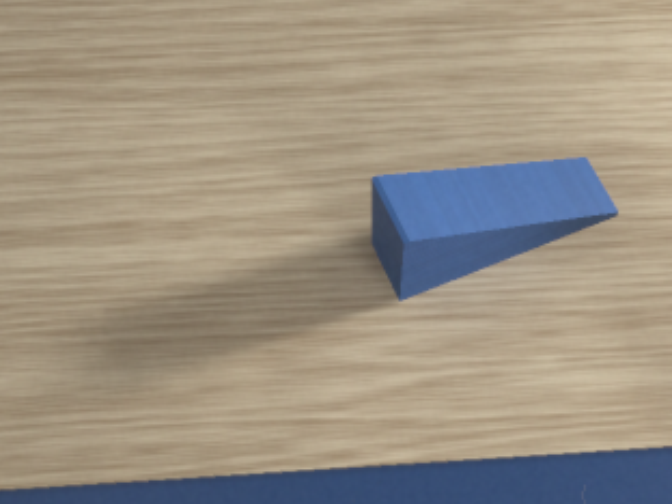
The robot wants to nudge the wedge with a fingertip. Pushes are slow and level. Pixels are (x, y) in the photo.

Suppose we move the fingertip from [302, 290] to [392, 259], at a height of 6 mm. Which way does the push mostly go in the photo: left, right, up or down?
right

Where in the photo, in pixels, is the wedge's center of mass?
[467, 221]

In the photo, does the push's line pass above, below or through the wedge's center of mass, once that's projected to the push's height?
Through it

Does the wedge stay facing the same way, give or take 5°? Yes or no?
Yes
